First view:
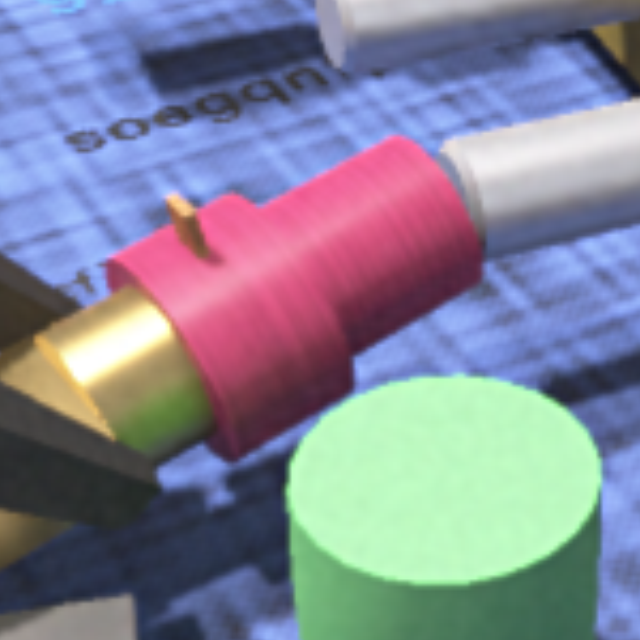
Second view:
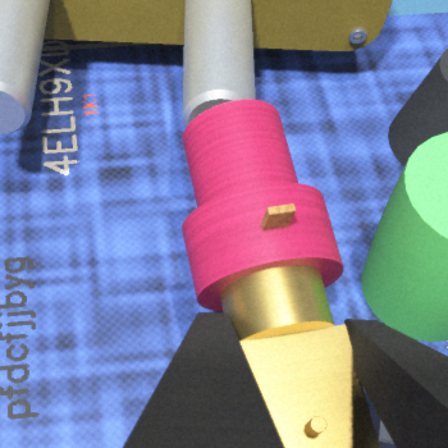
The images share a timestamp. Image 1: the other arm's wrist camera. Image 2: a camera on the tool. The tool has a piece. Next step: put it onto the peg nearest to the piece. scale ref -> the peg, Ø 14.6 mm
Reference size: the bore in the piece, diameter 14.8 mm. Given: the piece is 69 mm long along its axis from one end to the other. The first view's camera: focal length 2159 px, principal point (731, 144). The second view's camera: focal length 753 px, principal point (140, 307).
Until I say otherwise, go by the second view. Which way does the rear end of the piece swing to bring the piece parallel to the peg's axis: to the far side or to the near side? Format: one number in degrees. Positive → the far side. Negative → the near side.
-12.3
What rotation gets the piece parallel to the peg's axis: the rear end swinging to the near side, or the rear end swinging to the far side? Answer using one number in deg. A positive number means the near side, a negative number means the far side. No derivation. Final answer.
+12.3
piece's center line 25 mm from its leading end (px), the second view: (259, 244)
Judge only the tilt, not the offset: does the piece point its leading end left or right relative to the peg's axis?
left
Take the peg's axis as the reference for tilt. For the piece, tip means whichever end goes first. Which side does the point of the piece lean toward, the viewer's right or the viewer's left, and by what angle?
The viewer's left, 11.2°
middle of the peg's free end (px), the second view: (219, 121)
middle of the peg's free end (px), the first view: (452, 204)
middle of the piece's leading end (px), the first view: (435, 210)
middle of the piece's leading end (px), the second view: (230, 128)
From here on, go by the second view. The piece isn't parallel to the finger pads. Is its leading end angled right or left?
left
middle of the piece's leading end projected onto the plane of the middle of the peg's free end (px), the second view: (230, 118)
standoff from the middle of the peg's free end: 2.8 mm
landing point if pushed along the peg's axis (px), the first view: (459, 205)
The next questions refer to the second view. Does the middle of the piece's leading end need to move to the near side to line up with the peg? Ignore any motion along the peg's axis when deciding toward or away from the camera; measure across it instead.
no
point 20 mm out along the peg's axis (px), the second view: (220, 201)
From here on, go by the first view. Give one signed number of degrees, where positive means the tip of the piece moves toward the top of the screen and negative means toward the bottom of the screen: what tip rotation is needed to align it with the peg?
-16.1
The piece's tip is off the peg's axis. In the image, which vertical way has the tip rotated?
Up
